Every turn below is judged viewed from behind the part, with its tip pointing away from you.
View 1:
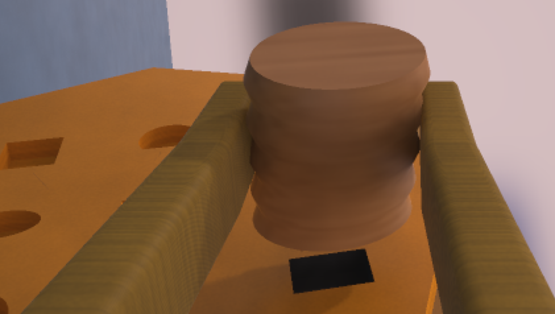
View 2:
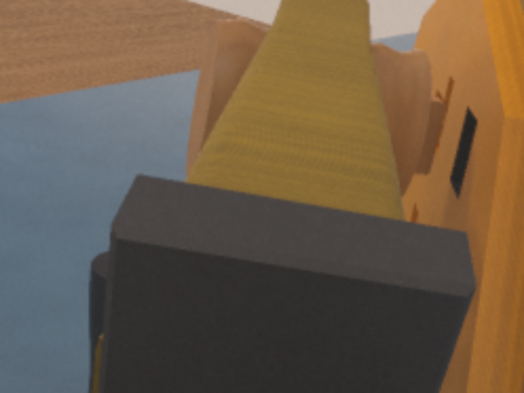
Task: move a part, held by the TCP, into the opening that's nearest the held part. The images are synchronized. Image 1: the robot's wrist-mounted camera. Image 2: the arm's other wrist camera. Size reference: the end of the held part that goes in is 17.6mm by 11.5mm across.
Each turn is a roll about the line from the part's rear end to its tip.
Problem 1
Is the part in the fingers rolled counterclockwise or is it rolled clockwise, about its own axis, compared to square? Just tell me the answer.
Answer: counterclockwise

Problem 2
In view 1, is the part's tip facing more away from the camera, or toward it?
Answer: away
